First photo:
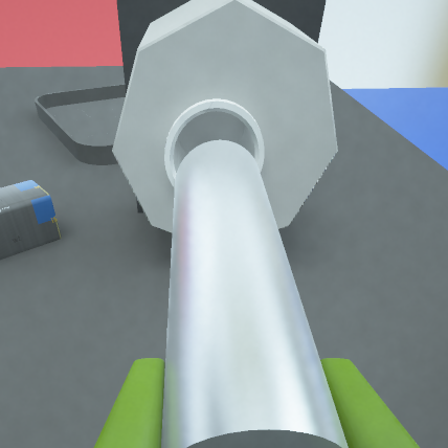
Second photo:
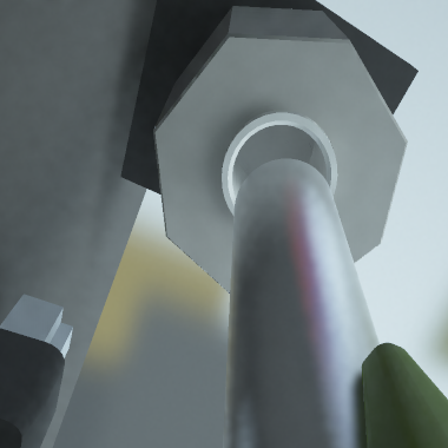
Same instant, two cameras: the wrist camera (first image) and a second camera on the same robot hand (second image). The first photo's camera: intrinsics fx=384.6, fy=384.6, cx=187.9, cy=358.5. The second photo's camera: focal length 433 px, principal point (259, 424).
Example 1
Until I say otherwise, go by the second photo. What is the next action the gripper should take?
It's lined up and straight, so push it straight in.
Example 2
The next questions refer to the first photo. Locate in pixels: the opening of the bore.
(214, 159)
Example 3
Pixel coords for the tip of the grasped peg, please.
(217, 186)
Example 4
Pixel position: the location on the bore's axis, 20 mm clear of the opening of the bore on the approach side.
(216, 181)
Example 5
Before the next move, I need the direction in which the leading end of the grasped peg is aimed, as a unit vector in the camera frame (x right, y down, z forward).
[0.00, -0.73, 0.68]
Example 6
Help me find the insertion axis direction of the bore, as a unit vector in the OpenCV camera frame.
[0.00, -0.73, 0.68]
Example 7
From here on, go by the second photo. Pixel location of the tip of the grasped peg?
(283, 214)
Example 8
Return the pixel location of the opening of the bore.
(279, 181)
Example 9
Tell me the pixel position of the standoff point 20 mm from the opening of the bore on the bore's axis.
(282, 207)
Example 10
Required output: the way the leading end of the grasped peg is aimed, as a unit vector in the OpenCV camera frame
[-0.02, -0.75, 0.66]
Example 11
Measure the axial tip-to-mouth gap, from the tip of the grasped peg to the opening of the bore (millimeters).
24.6 mm
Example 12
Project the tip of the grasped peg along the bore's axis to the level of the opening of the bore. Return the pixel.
(279, 181)
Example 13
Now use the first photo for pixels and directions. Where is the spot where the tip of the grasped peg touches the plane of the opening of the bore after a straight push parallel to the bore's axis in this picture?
(214, 159)
